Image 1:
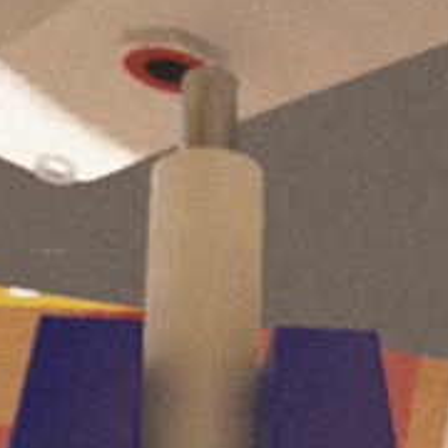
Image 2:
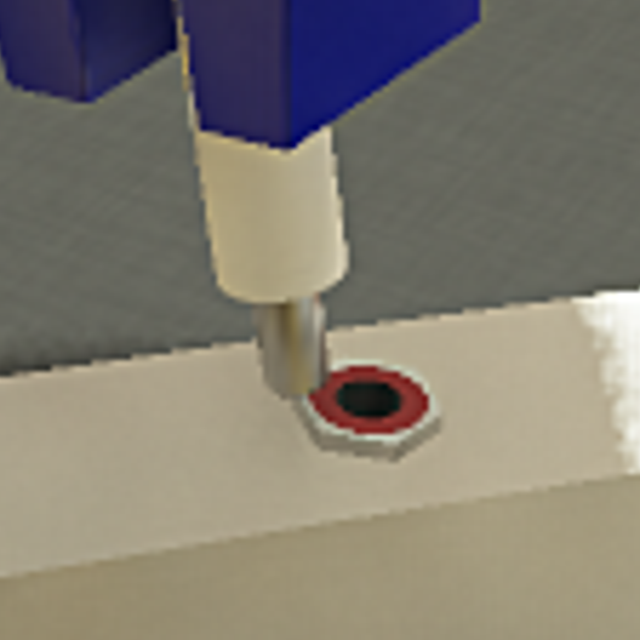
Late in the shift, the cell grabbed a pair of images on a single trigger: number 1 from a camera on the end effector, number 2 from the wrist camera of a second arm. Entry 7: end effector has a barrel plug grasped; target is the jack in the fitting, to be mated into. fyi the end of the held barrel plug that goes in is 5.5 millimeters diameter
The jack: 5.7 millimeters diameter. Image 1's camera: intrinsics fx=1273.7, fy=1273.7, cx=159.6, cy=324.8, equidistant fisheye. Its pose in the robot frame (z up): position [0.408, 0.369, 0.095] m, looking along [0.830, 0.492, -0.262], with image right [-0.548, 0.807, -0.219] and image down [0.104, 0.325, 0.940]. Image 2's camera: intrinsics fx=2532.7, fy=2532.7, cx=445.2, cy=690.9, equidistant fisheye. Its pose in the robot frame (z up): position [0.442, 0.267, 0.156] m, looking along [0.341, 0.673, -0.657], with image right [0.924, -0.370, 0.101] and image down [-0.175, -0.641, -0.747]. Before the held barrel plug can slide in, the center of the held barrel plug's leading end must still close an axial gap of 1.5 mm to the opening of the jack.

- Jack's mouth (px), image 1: (170, 71)
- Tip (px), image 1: (210, 74)
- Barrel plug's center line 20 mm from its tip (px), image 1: (204, 261)
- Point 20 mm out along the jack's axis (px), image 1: (125, 252)
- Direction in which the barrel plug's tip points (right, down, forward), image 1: [0.04, -0.94, 0.34]
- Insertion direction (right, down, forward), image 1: [0.22, -0.94, 0.26]
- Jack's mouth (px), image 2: (369, 399)
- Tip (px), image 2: (298, 385)
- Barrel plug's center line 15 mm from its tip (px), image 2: (275, 225)
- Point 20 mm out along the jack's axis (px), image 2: (390, 190)
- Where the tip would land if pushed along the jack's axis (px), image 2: (297, 400)
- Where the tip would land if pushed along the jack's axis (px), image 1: (213, 61)

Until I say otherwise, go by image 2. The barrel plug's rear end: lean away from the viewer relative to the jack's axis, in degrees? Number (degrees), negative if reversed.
2

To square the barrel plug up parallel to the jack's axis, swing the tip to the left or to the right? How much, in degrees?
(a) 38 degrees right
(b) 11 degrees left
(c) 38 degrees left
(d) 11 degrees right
b

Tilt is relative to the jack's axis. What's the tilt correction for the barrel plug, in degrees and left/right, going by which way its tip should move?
11° left

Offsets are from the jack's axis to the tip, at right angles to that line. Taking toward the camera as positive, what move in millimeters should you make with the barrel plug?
-1 mm
